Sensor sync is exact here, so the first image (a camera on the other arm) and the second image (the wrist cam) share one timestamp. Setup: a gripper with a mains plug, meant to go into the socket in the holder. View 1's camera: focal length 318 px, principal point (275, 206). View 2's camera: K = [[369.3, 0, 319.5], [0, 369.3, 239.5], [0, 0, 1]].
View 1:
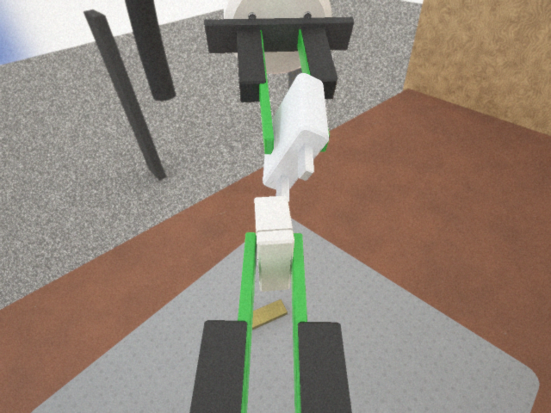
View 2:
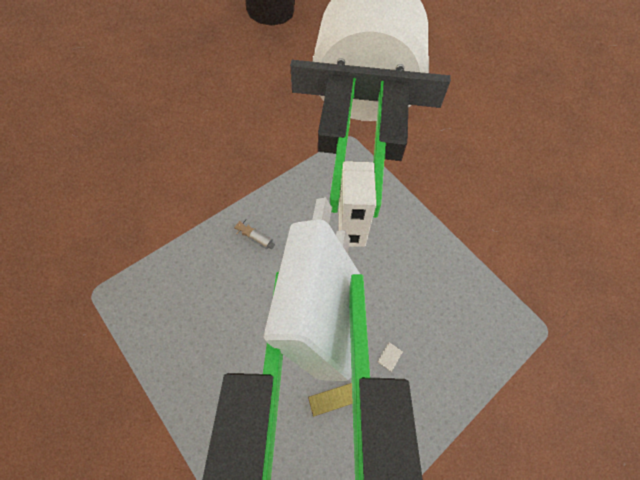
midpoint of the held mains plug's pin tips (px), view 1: (293, 190)
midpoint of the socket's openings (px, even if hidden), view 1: (270, 224)
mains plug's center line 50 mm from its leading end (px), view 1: (293, 120)
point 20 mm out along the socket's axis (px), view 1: (267, 194)
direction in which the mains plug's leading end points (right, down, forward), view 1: [-0.03, 0.79, -0.61]
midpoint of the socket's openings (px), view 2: (355, 227)
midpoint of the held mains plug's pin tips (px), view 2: (334, 219)
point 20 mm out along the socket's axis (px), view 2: (356, 266)
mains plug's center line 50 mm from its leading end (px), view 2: (315, 331)
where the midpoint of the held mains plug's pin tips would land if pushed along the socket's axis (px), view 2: (334, 207)
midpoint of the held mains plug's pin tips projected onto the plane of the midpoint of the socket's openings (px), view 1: (295, 200)

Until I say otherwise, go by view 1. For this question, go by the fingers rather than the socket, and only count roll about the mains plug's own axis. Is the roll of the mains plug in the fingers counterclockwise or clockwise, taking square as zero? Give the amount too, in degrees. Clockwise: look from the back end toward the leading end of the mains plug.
counterclockwise, 24°

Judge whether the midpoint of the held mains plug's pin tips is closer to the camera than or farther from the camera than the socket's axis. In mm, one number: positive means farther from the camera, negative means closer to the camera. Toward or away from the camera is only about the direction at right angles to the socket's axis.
-14.2

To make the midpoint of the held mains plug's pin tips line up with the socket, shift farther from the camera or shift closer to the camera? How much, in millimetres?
farther, 14.2 mm

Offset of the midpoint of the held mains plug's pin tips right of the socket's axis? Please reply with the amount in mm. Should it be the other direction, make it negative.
12.5

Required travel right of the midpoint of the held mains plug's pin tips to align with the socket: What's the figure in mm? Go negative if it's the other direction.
-12.5

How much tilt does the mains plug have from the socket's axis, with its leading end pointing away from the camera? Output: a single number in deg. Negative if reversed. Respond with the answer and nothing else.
4

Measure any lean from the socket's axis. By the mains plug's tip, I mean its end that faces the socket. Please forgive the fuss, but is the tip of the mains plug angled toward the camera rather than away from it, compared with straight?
No

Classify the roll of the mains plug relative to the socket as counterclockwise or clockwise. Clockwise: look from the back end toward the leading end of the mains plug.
counterclockwise

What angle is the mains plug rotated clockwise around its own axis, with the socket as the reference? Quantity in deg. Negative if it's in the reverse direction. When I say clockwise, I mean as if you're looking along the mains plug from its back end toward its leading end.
-25

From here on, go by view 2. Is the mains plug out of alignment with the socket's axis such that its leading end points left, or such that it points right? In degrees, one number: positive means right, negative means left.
7

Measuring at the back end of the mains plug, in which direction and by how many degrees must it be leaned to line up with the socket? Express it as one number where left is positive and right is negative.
-7°

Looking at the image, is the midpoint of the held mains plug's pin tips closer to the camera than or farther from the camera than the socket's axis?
closer

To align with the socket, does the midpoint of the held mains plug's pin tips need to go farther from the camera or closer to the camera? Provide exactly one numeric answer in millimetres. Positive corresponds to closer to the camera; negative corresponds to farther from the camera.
-16.4
